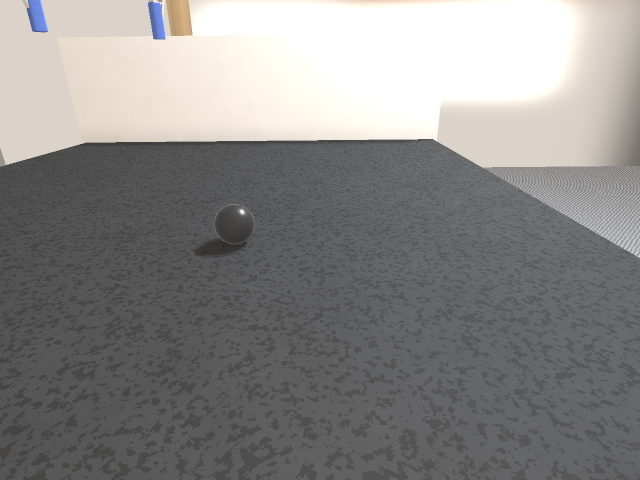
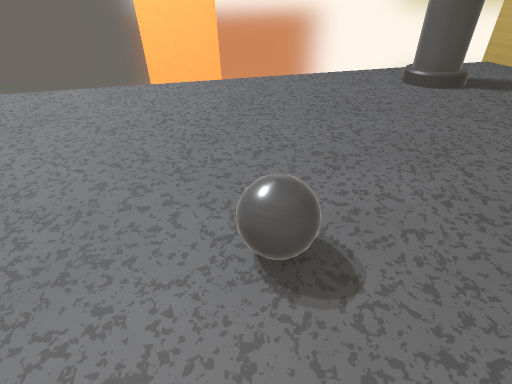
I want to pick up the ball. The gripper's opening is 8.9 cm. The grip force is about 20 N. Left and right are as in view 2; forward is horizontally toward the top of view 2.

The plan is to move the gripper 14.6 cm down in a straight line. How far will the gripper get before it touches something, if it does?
All the way
